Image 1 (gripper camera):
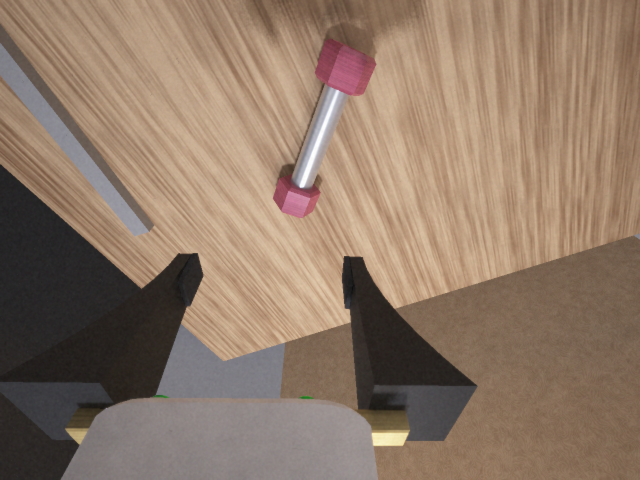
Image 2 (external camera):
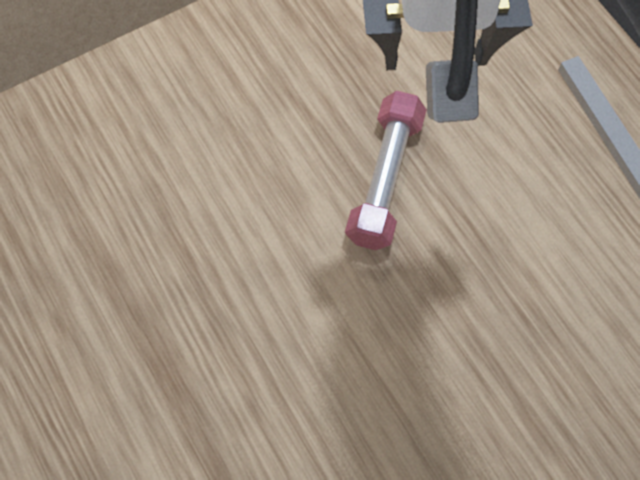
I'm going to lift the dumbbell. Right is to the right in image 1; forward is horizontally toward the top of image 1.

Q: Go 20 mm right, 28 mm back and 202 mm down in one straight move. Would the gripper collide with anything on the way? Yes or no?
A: No
